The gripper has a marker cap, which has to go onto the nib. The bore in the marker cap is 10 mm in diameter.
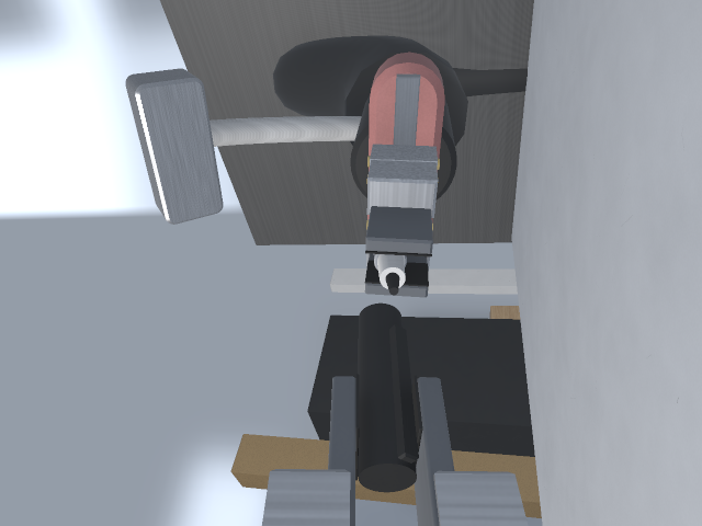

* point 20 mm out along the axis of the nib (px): x=398, y=327
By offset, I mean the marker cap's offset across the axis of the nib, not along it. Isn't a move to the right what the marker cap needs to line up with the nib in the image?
Yes
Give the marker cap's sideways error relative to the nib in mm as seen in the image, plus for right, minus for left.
-5 mm
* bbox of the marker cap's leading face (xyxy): [358, 302, 401, 332]
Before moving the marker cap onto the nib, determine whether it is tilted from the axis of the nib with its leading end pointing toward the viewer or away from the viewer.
toward
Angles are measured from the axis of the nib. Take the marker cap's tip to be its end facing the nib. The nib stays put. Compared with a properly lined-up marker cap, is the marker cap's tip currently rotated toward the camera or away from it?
The tip is rotated 12° toward the camera.
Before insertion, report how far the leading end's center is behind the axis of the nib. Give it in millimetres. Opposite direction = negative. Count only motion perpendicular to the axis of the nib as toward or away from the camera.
+1
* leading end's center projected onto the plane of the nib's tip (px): x=378, y=296
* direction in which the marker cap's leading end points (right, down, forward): [0.01, -0.64, 0.77]
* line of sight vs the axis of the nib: 30 degrees
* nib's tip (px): x=394, y=291
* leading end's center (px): x=380, y=318
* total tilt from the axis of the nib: 12 degrees
